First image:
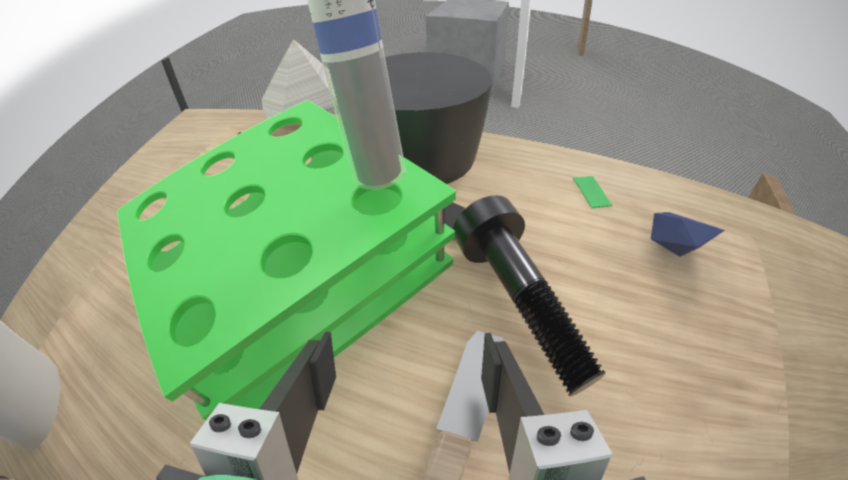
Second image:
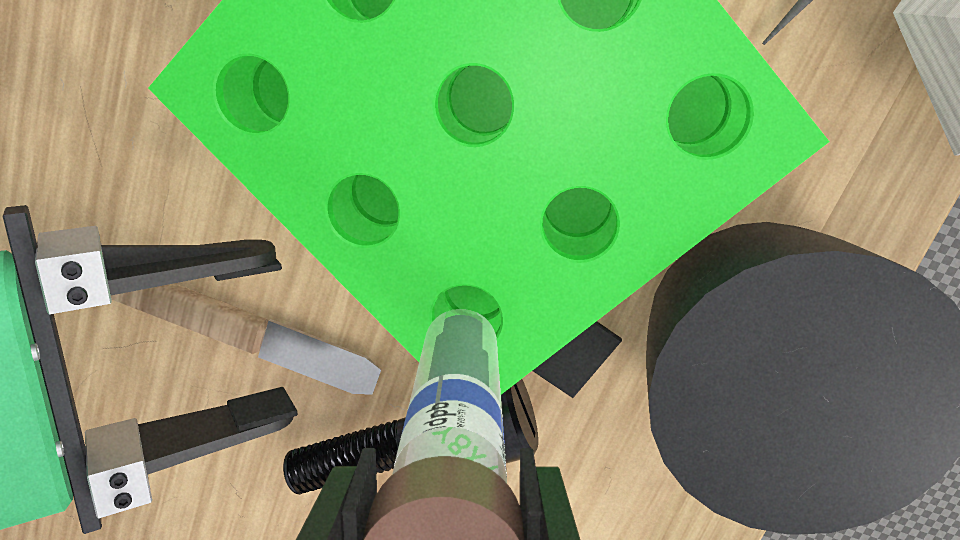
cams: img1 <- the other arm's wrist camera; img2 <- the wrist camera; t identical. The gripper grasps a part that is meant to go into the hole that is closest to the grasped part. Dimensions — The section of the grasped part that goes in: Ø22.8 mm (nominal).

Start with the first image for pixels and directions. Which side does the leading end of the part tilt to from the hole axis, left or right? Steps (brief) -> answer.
Leading end at (380, 176)
50 mm back along its center line: (355, 66)
If it were straight, that would be at (365, 69)
The difference has a component of 9.4 px left
At about 2.75 px/mm, that's 9.4 / 2.75 = 3.4 mm
Its tail end leans asin(3.4 / 50) = 4° that way, so its leading end points right
Final answer: right

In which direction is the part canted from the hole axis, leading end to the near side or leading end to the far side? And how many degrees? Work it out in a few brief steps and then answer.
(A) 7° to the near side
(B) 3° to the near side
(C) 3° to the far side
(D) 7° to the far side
Leading end at (380, 176)
50 mm back along its center line: (355, 66)
If it were straight, that would be at (365, 69)
The difference has a component of 6.0 px to the far side
At about 0.96 px/mm, that's 6.0 / 0.96 = 6.2 mm
Its tail end leans asin(6.2 / 50) = 7° that way, so its leading end points to the near side
Final answer: A

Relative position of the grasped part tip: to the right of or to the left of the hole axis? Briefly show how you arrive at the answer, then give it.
Leading end at (380, 176), hole at (376, 196)
Gap along the axis ≈ 11.9 mm
Pushed straight in, it lands at (383, 196)
Its miss has a component of 6.5 px right
Scale that way ≈ 2.18 px/mm
Offset = 6.5 / 2.18 = 3.0 mm
Final answer: right

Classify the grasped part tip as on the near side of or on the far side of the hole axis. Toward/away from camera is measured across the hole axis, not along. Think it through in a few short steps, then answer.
The first image: leading end at (380, 176), hole at (376, 196)
The second image: leading end at (460, 342), hole at (465, 319)
Let g be the gap along the axis, d the offset away from the first image's camera, and s the offset to the right in the first image
s ≈ 3.0 mm
In the first image it looks 8.5 mm out along the axis: 0.75 g + 0.66 d - 0.01 s = 8.5
In the second image it looks 0.9 mm across the axis (right is positive): 0.88 d + 0.48 s = 0.9
Solving: g = 11.9 mm, d = -0.6 mm
Final answer: near side
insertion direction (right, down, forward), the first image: [0.04, 0.66, 0.75]
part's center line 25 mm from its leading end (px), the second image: (458, 371)
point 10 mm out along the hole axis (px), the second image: (461, 331)
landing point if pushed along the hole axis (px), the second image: (465, 327)

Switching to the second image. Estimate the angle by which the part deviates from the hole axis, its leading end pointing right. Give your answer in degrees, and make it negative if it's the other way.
-4

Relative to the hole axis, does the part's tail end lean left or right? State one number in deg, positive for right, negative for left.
+4
